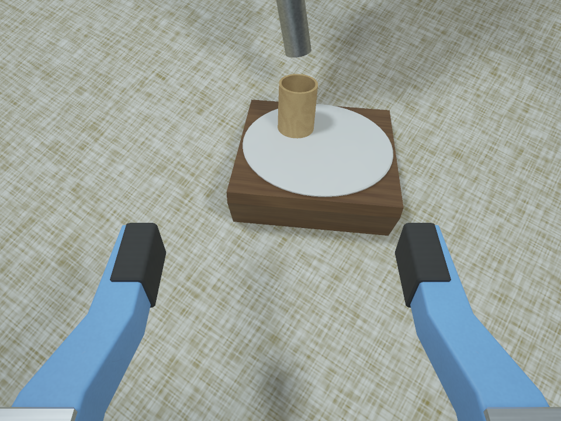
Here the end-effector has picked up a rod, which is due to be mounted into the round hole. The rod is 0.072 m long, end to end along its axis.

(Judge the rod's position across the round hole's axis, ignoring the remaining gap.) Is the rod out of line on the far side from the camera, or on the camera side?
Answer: On the far side from the camera, 20.4 mm.
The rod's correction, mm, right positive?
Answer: 1.1 mm
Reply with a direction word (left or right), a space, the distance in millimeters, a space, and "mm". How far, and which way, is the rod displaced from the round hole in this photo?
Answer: left 1.1 mm
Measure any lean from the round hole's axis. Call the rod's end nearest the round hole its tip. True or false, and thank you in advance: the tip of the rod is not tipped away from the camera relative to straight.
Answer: True
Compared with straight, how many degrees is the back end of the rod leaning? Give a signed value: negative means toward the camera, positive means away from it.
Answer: +4°
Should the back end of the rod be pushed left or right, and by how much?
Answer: Right, 12°
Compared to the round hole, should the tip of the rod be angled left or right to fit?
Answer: Left.
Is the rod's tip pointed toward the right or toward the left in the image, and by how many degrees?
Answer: Toward the right, 12°
